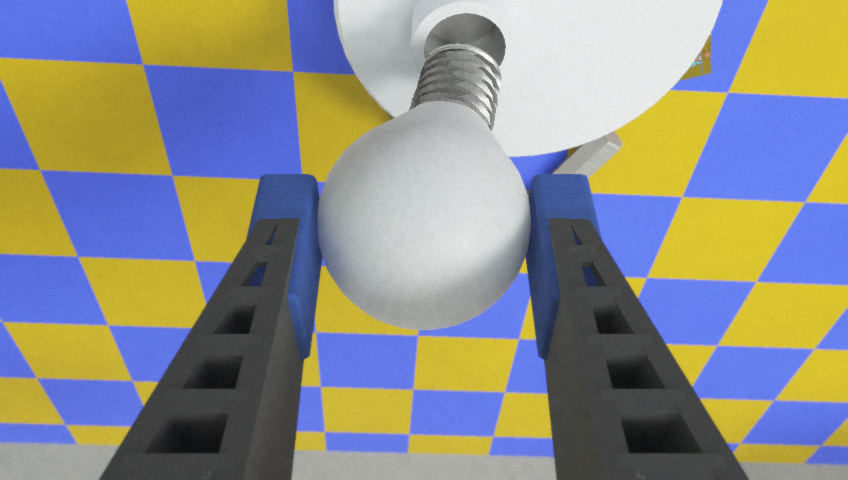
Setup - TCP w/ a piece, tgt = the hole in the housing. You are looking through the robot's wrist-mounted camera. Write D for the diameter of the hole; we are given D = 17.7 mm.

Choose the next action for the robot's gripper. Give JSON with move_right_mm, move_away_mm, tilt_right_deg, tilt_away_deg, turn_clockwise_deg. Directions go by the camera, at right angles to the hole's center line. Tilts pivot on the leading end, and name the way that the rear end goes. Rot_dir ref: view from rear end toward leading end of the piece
{"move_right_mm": 0.8, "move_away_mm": 1.1, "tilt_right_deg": 12, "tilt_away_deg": -7, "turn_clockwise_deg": 0}
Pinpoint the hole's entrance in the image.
(464, 50)
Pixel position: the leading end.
(462, 74)
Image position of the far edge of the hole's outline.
(467, 84)
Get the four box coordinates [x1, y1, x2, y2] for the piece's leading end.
[426, 44, 499, 102]
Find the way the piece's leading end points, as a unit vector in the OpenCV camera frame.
[0.20, -0.80, 0.56]
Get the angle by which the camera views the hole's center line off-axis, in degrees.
33
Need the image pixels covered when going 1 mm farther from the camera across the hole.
4.0
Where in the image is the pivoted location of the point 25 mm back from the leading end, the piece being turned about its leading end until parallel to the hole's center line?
(467, 153)
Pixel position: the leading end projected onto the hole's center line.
(466, 78)
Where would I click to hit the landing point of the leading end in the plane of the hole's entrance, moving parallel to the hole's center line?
(460, 46)
